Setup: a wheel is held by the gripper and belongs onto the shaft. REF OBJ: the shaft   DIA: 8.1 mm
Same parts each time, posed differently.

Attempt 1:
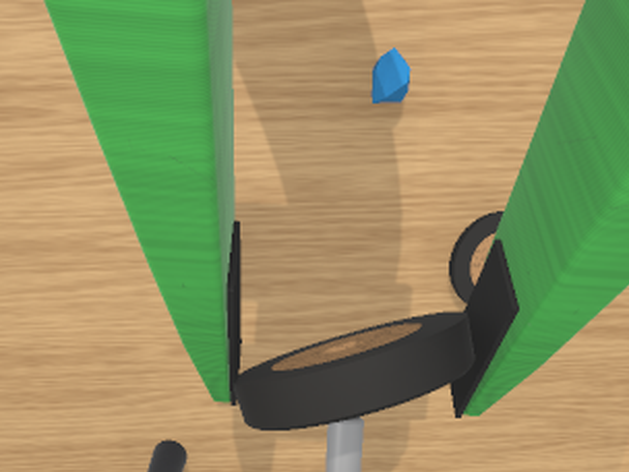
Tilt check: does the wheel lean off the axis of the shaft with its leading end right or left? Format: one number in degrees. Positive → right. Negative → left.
17
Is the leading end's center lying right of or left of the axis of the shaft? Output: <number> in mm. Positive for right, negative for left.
2
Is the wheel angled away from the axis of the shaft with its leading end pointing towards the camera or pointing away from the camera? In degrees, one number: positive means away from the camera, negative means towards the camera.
3

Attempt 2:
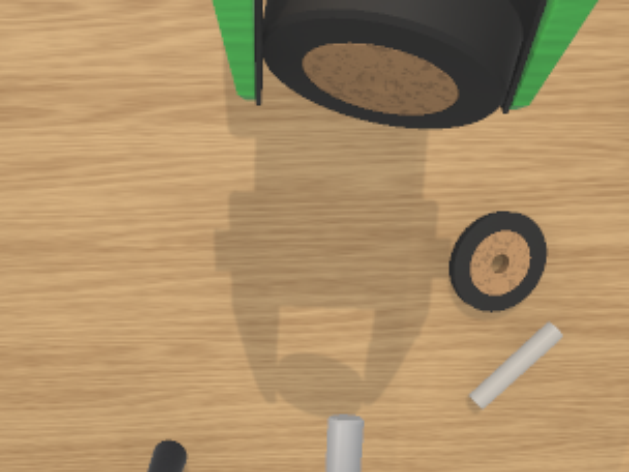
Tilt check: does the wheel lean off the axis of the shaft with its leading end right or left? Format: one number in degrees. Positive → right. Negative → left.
-11
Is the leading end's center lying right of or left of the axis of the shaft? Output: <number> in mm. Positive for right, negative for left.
3
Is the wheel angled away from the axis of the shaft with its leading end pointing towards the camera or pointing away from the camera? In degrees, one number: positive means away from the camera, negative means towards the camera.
-2

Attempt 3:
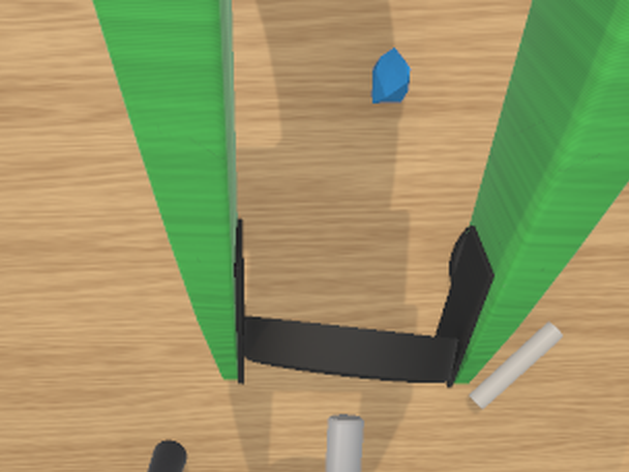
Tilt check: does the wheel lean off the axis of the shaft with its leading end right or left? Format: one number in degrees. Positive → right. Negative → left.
-5
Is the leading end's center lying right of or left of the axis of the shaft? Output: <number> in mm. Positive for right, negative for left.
-1
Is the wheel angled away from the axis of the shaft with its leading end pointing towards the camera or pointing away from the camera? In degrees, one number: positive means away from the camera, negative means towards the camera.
-3

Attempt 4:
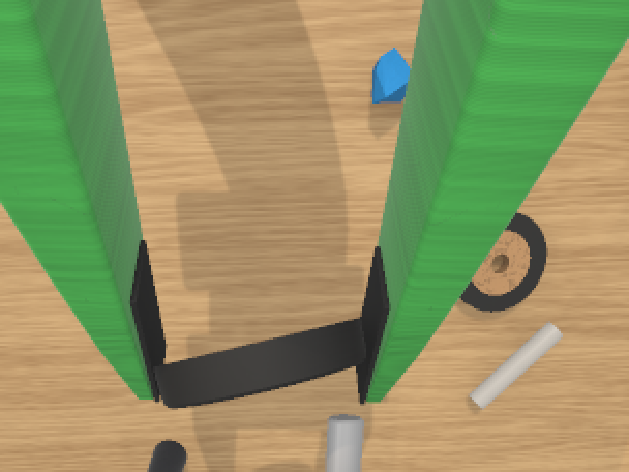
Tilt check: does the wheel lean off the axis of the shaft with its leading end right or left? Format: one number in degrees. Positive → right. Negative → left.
14
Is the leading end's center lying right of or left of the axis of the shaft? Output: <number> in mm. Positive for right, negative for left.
-18
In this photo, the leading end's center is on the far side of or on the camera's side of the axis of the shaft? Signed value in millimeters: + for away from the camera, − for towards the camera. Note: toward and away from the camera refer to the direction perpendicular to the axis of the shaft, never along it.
3
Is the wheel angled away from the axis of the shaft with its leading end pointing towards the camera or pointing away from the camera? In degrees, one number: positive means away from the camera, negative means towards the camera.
-3
